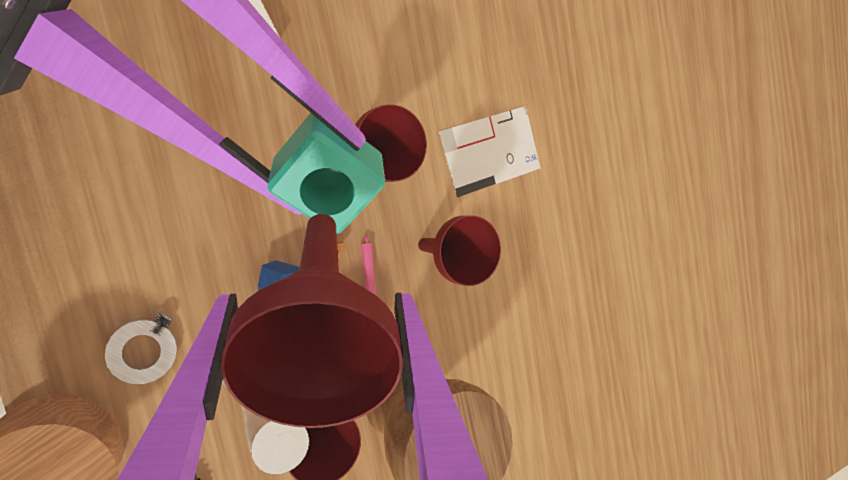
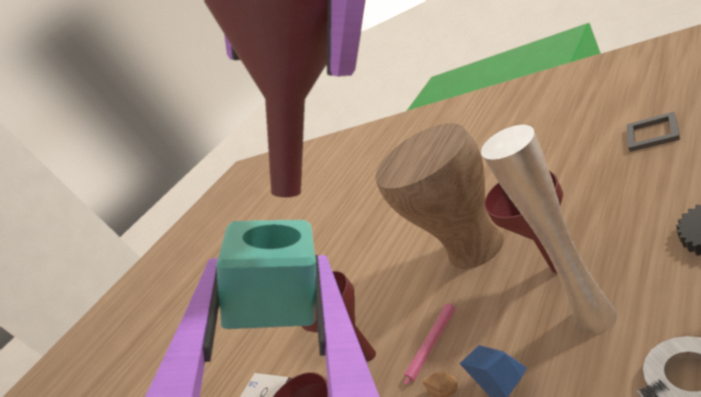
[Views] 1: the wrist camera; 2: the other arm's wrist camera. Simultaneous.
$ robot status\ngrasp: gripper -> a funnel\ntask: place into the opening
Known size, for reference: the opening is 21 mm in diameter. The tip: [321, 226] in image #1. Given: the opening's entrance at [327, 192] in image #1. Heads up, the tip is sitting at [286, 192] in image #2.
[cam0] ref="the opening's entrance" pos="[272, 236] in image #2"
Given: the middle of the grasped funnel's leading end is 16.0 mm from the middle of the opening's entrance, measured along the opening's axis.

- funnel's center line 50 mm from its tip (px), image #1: [316, 316]
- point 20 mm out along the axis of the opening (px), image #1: [326, 219]
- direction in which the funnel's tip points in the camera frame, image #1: [-0.12, -0.56, 0.82]
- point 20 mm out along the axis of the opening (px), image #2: [270, 183]
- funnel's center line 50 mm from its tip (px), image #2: [284, 44]
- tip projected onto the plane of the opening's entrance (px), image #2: [286, 233]
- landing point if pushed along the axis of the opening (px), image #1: [322, 203]
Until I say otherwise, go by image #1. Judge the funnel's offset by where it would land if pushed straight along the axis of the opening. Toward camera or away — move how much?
5.3 mm toward the camera.
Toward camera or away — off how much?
5.3 mm away from the camera.
